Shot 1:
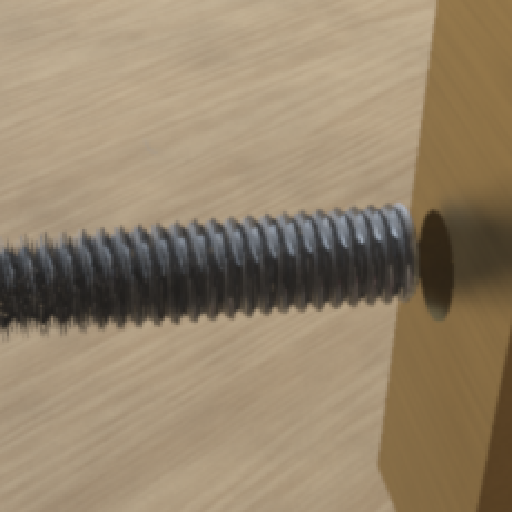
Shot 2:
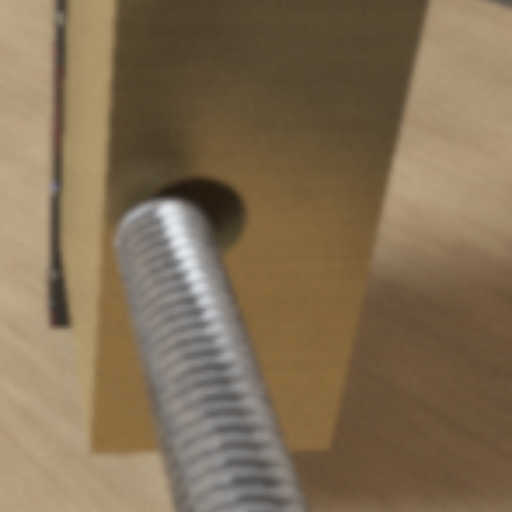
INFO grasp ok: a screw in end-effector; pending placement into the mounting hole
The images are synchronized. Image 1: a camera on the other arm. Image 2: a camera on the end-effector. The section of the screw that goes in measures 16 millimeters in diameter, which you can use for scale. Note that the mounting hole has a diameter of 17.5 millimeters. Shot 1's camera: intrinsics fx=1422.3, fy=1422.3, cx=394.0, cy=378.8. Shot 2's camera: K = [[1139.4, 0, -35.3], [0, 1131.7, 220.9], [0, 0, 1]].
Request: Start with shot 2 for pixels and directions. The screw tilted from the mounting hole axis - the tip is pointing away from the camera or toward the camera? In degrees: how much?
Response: toward, 1.4 degrees
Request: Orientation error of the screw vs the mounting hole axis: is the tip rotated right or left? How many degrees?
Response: left, 0.5 degrees
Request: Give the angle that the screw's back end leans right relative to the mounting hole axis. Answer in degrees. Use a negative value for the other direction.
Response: +0.5
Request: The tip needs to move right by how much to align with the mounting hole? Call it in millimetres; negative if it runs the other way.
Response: +5.3
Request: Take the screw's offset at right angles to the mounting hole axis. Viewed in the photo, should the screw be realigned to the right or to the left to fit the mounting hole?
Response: Right
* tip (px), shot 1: (405, 252)
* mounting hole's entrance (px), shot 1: (435, 266)
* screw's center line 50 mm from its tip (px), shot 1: (83, 281)
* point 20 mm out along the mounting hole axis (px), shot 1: (310, 274)
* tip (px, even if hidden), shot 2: (163, 237)
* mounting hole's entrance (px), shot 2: (193, 222)
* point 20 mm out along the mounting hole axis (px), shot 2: (216, 298)
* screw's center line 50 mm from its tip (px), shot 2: (229, 474)
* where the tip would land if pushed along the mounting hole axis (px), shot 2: (159, 226)
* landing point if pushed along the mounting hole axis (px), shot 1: (425, 251)
